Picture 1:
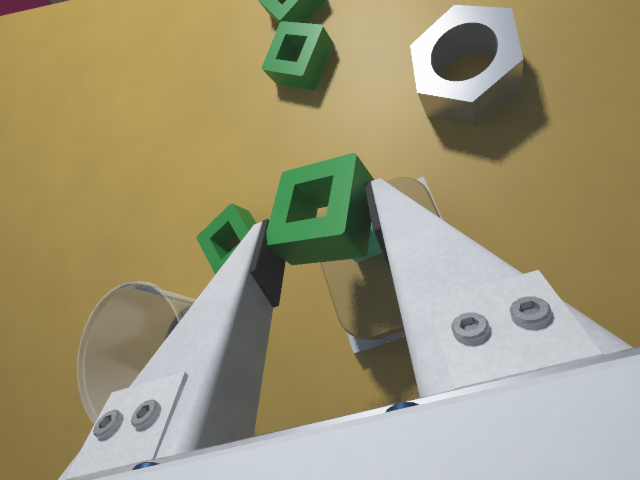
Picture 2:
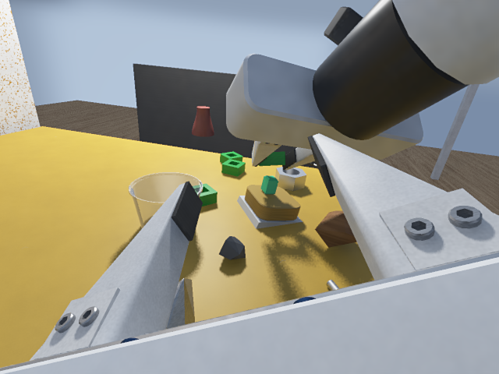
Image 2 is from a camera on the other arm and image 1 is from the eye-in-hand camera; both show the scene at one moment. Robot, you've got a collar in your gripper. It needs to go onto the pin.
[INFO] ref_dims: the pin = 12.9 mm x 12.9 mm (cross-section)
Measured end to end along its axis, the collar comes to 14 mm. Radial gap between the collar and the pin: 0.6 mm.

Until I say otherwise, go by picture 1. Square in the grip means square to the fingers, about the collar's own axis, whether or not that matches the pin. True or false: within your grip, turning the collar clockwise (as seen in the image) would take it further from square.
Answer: True
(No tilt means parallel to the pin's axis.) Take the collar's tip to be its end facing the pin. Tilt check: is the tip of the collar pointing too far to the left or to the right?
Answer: right
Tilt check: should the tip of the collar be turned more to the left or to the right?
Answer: left
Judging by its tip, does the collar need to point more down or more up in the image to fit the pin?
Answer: up
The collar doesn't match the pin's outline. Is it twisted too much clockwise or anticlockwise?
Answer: clockwise
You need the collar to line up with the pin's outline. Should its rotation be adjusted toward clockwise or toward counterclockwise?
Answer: It should be adjusted toward counterclockwise.
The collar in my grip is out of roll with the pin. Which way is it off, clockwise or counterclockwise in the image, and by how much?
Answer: Clockwise, by 21°.
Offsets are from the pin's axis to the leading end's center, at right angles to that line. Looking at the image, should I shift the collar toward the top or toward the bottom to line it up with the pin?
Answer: Shift it toward the top of the image.
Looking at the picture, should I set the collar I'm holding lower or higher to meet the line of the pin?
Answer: higher
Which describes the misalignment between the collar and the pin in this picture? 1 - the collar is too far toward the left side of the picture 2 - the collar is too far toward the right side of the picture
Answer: 1
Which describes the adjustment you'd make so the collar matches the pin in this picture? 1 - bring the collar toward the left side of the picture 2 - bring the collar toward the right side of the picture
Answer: 2
